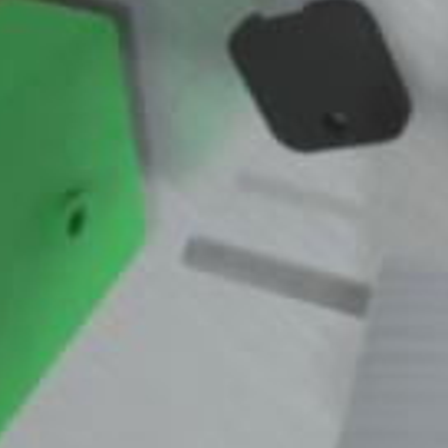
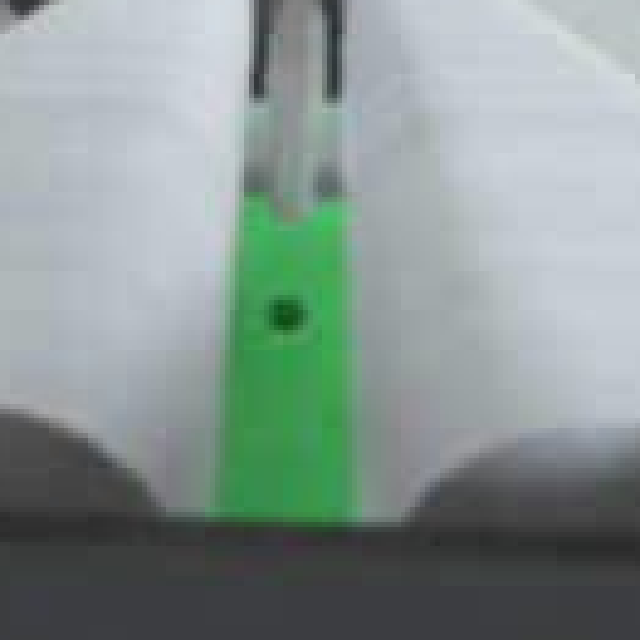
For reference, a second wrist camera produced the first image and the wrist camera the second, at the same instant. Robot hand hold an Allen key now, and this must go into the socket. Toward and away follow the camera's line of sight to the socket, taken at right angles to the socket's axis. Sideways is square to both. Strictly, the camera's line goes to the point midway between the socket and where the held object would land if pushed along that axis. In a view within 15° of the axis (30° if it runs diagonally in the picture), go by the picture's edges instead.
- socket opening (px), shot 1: (77, 221)
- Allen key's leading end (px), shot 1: (189, 249)
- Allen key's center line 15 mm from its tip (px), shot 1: (286, 277)
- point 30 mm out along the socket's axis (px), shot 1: (265, 276)
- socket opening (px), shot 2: (284, 313)
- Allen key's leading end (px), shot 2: (289, 208)
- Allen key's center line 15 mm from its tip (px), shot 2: (293, 108)
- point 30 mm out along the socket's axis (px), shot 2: (292, 134)
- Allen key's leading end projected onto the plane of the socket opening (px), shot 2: (285, 307)
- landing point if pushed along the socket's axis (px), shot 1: (81, 218)
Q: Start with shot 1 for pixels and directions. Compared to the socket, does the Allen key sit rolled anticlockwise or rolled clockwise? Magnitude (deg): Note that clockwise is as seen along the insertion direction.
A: Unclear from this view: probably between 19.0° clockwise and 10.0° anticlockwise. A closer look or another angle would help.
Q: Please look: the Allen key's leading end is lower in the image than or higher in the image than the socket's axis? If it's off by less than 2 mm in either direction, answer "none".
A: none
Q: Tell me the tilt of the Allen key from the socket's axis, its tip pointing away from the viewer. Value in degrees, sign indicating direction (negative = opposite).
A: 0.0
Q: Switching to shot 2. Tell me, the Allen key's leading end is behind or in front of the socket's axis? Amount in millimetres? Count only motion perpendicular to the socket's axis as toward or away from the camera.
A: 0.8 mm behind
